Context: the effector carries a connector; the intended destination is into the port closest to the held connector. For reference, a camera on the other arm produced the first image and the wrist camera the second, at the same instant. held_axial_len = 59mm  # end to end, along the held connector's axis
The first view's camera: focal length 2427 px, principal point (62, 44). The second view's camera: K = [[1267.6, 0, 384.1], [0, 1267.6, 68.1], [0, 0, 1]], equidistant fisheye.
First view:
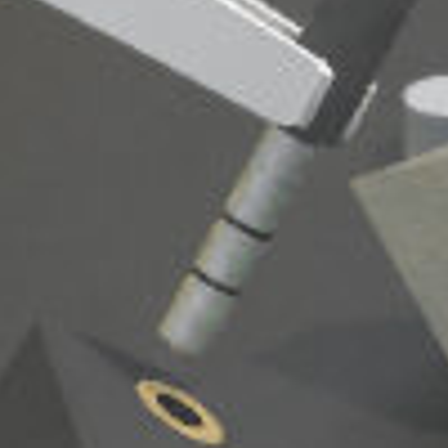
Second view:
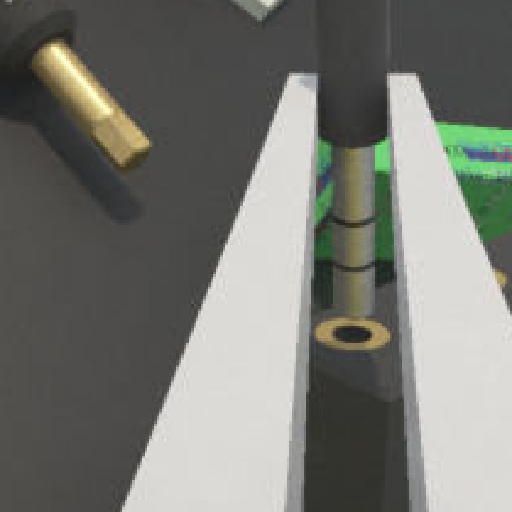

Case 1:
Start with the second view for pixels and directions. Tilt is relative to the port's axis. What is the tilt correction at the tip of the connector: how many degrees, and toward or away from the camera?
6.6° toward the camera
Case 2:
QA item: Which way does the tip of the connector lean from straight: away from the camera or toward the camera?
The tip leans 6.6° away from the camera.
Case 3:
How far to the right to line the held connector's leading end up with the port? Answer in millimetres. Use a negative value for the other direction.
-0.2
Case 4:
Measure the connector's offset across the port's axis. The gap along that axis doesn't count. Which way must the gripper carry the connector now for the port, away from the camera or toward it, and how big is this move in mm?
Away from the camera, 4.4 mm.
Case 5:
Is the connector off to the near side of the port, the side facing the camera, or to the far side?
near
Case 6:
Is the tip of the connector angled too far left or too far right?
Too far right
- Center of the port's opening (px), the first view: (179, 411)
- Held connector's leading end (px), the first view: (178, 349)
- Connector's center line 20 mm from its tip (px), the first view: (258, 201)
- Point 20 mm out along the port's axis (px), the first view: (270, 275)
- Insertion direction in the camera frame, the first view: [-0.51, 0.82, 0.24]
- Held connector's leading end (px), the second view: (354, 312)
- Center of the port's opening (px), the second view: (352, 334)
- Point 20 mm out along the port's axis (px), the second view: (358, 216)
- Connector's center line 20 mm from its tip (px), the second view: (353, 196)
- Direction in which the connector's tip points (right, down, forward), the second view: [0.00, 0.94, 0.35]
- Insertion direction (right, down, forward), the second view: [-0.06, 0.97, 0.24]
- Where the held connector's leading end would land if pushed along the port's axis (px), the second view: (352, 346)
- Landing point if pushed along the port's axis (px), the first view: (153, 387)
